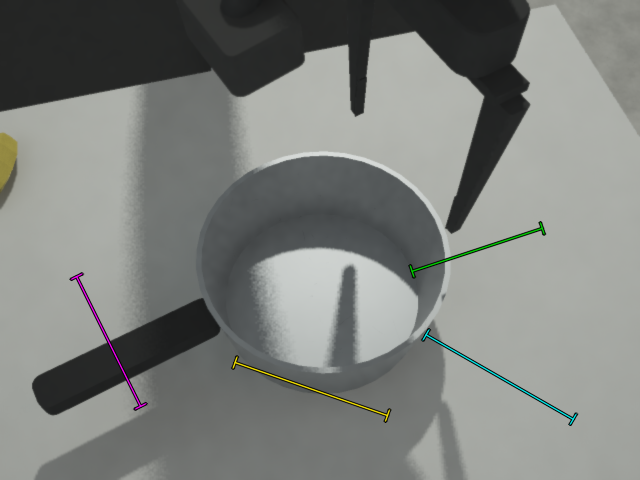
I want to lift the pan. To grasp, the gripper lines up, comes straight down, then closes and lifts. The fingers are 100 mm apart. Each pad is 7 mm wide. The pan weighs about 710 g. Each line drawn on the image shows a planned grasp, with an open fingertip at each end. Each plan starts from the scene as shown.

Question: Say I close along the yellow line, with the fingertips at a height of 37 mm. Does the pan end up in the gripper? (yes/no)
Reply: no

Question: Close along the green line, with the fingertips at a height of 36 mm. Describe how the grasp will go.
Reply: It swings in the fingers, since they grip too far from its center of mass.
